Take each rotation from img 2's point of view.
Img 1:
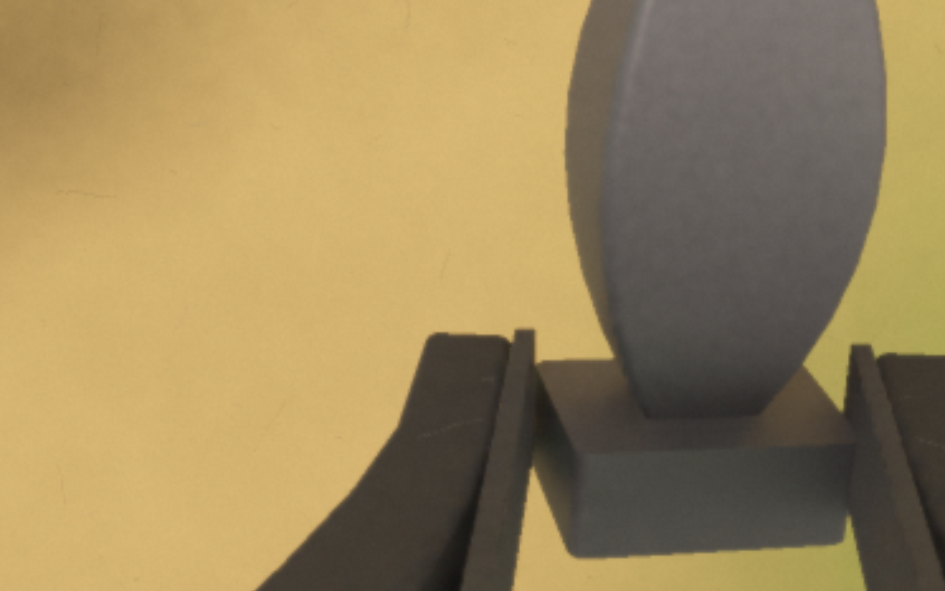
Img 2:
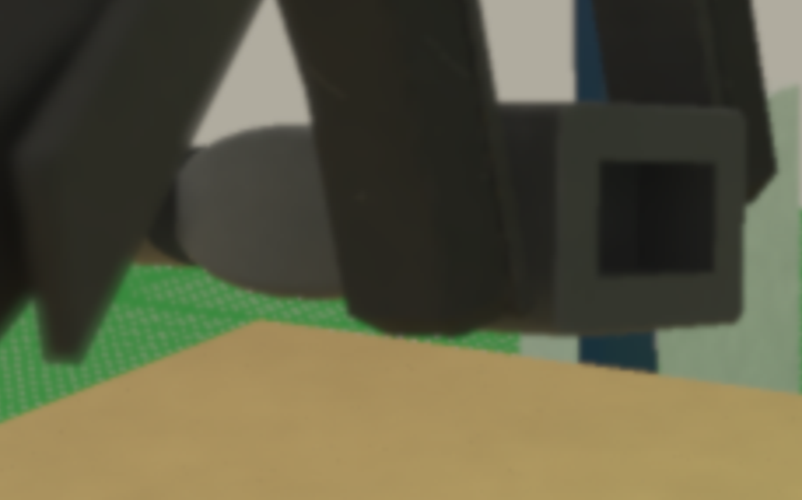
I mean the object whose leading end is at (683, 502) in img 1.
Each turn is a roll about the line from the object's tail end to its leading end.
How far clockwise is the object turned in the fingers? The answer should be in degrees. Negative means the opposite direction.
15
